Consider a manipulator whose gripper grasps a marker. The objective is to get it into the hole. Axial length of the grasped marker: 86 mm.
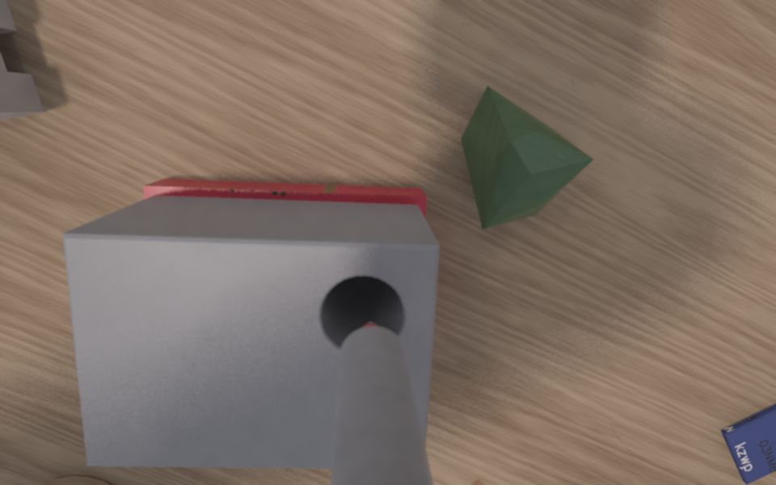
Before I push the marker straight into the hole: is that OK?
Yes. It's lined up and straight, so push it straight in.
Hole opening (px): [362, 316]
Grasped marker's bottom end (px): [370, 324]
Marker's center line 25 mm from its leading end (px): [374, 378]
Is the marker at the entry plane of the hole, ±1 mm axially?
Yes
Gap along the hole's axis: 0.2 mm
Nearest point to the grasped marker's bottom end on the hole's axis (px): [362, 316]
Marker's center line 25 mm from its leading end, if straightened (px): [371, 379]
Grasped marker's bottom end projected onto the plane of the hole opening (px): [370, 323]
